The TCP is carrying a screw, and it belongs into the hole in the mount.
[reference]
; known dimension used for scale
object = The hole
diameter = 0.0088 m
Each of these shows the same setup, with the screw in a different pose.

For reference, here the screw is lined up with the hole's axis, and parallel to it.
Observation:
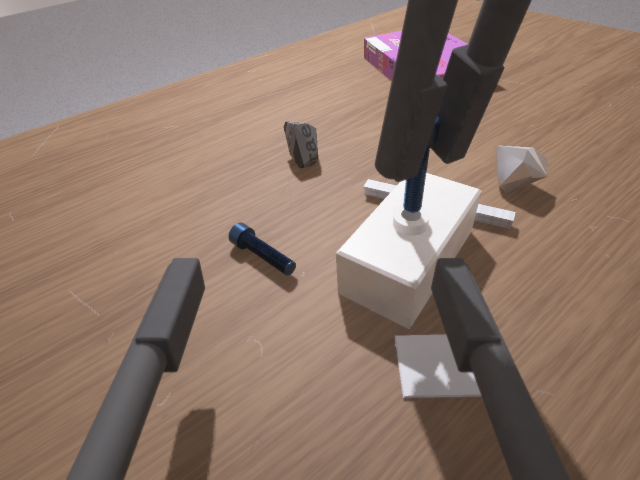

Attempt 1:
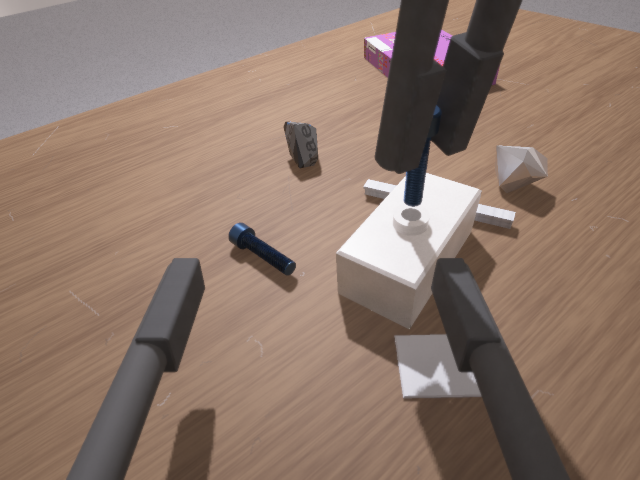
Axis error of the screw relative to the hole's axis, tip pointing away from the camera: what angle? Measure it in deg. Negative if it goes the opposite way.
0
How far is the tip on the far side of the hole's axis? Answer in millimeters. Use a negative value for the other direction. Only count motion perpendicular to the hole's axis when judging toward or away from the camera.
0
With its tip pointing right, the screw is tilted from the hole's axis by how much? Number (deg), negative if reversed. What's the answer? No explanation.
0
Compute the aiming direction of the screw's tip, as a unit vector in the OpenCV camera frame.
[0.06, 0.72, 0.69]
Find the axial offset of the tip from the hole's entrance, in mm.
7 mm

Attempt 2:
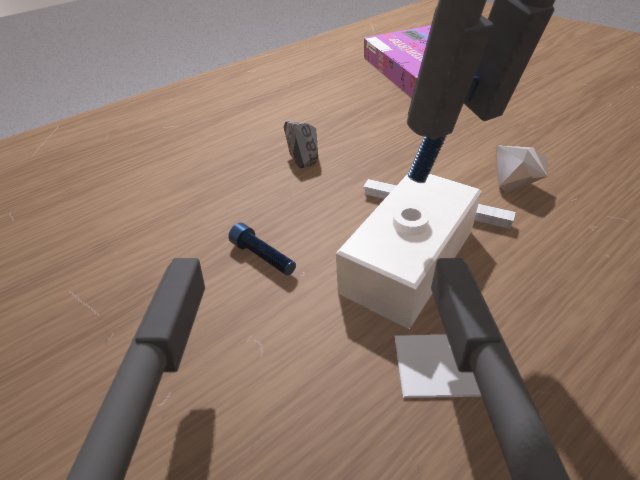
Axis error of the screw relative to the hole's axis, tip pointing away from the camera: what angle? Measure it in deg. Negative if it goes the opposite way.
-15
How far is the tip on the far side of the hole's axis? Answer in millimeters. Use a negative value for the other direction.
-2
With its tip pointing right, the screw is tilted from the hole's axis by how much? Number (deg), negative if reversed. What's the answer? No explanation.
-16
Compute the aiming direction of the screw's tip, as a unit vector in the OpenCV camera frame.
[-0.27, 0.80, 0.53]
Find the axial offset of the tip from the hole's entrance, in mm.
20 mm

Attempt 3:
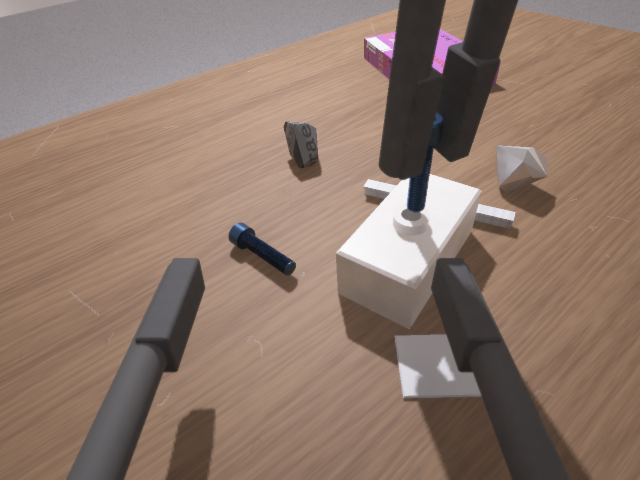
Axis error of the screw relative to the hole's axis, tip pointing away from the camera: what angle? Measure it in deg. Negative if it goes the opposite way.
0
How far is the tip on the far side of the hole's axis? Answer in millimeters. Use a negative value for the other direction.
1
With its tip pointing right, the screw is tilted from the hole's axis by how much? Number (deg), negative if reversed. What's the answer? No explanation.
0
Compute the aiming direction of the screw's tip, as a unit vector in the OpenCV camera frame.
[0.07, 0.72, 0.69]
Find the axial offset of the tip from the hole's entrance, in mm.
3 mm

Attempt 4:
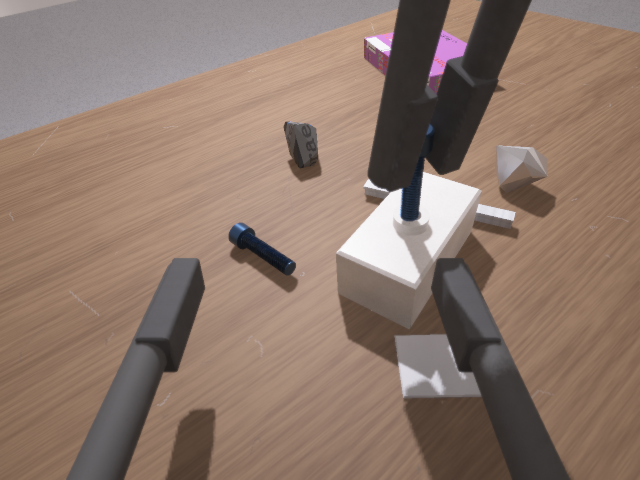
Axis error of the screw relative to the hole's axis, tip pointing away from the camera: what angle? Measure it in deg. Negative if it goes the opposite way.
1
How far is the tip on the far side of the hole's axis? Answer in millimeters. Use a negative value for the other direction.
-4
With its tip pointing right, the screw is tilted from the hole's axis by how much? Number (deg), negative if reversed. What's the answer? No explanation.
1
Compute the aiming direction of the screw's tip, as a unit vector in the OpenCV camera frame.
[0.09, 0.71, 0.70]
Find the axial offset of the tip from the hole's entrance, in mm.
2 mm

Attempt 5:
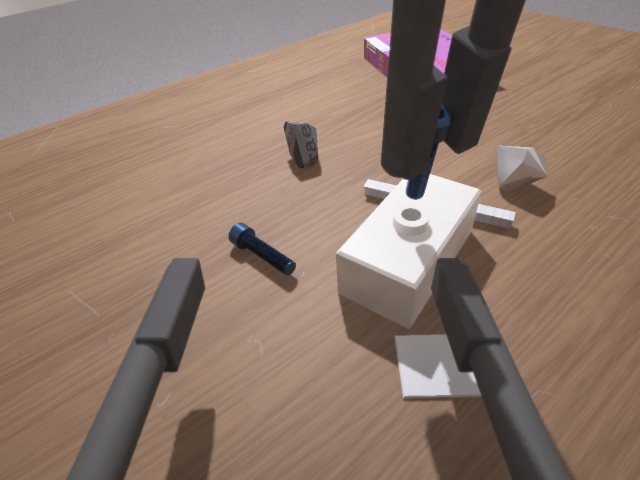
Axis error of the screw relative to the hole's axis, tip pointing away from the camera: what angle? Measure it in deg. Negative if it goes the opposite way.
13
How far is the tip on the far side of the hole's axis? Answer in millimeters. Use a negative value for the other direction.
0
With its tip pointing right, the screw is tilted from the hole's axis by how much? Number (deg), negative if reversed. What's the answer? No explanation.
-5
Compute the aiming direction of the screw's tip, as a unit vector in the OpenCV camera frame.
[0.04, 0.54, 0.84]
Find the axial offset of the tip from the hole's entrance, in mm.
12 mm

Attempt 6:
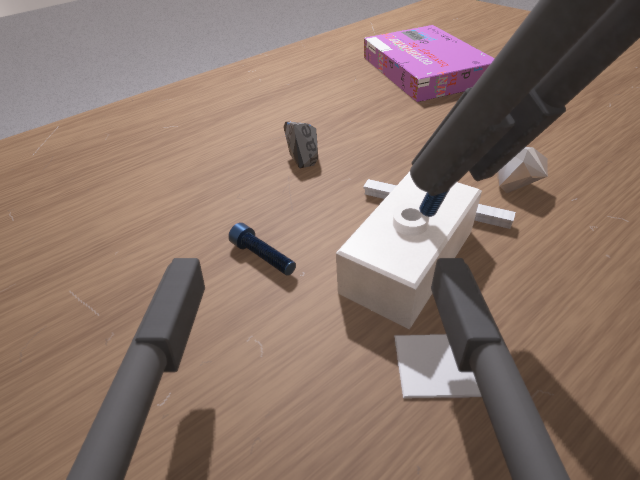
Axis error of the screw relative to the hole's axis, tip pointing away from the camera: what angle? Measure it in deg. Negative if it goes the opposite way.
7
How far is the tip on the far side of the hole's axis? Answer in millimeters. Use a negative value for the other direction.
3
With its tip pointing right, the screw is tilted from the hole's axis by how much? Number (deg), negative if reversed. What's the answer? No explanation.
-13
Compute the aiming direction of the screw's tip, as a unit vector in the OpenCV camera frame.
[-0.13, 0.58, 0.80]
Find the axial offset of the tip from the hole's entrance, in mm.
1 mm

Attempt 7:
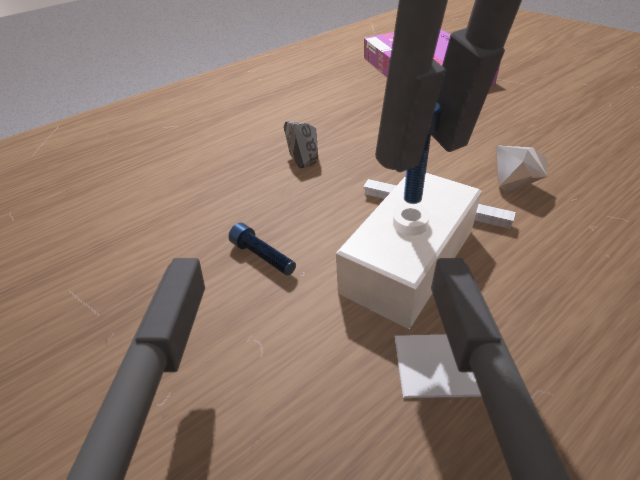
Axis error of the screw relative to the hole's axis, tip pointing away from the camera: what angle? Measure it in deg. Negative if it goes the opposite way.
0
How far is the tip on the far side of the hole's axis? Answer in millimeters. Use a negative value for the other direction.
0
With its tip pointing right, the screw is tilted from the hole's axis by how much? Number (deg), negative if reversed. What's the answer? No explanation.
0
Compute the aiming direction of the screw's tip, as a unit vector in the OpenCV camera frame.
[0.07, 0.72, 0.69]
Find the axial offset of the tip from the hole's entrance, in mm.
9 mm
